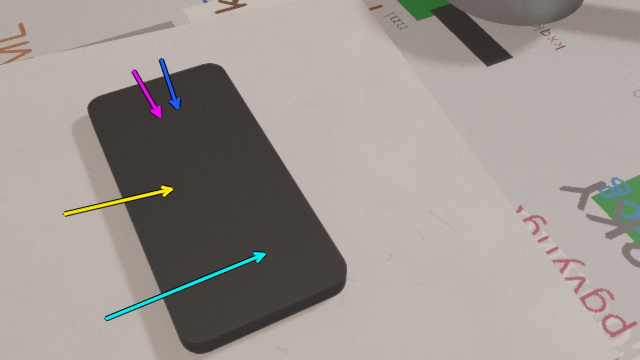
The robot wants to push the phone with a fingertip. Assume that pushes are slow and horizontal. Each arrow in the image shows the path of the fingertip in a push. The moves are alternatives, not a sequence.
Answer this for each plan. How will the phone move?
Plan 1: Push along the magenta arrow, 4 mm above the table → It slides along with almost no turn.
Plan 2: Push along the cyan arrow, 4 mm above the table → It slides, and turns counterclockwise by about 25° (seen from above).
